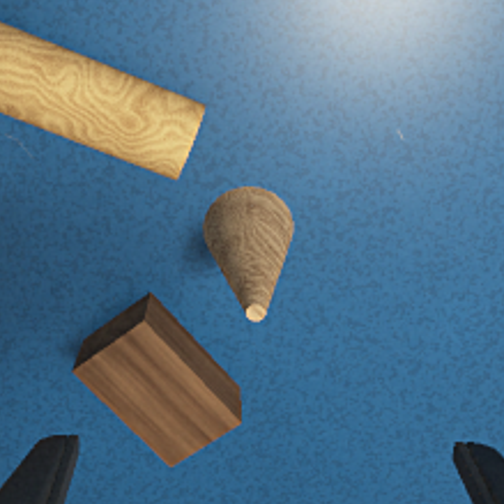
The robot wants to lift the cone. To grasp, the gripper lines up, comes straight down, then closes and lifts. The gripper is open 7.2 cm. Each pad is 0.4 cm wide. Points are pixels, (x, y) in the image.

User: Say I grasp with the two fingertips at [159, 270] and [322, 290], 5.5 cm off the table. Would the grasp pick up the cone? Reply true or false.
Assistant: true
